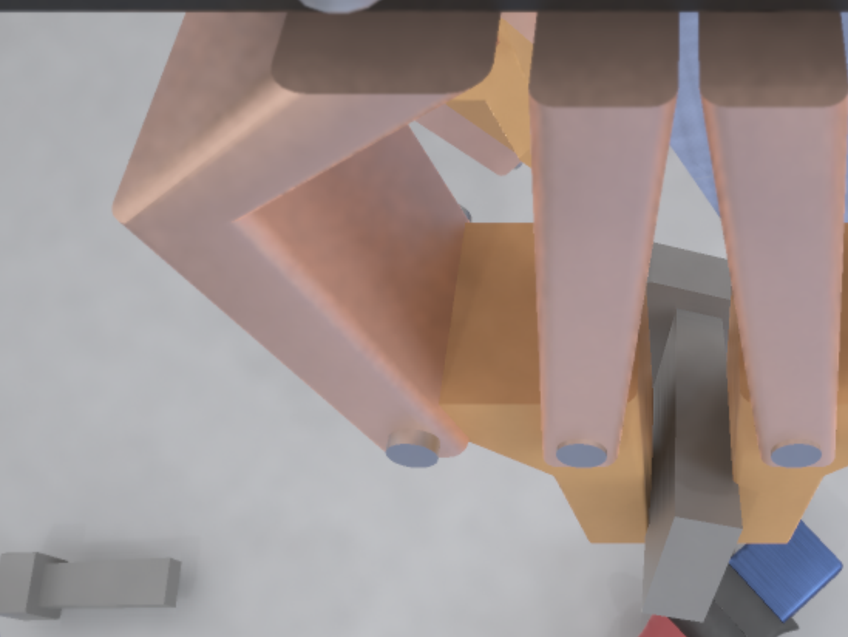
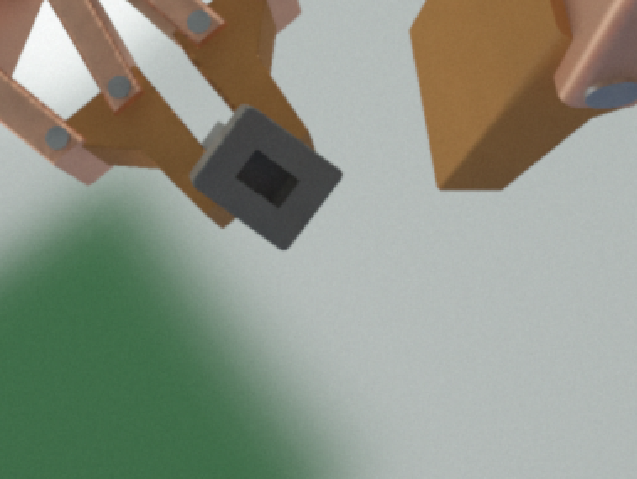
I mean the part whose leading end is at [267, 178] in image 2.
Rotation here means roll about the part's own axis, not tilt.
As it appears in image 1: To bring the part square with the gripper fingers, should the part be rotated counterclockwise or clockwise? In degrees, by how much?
15° counterclockwise
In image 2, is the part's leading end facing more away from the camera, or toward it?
Toward
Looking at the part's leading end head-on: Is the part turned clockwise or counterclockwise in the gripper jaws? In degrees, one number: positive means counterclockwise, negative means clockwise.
15
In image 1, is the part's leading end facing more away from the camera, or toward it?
Away
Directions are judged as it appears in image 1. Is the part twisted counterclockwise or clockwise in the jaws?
Clockwise
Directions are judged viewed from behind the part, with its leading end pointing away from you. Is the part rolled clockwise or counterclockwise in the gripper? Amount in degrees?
15° clockwise
